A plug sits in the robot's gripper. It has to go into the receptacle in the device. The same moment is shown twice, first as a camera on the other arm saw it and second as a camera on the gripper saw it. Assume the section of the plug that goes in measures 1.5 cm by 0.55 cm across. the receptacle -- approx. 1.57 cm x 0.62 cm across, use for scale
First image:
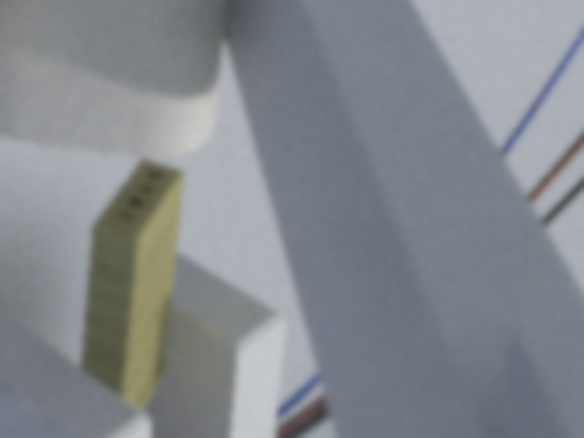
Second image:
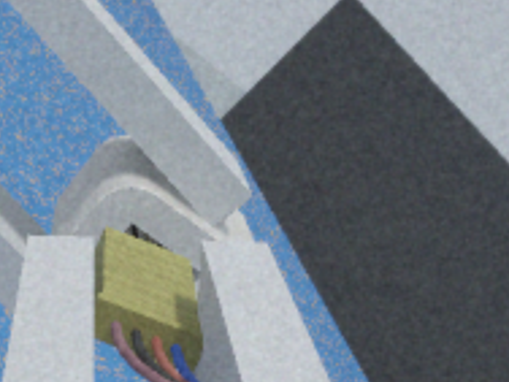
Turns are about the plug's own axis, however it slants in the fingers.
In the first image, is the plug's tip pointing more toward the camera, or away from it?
Toward
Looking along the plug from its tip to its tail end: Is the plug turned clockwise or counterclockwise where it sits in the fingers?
Counterclockwise
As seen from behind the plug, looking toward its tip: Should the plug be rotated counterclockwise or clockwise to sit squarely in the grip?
Counterclockwise
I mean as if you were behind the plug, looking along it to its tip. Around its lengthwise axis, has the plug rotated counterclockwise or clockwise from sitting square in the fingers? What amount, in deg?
Clockwise, 21°
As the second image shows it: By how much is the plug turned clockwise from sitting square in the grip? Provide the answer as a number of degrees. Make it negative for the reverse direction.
+21
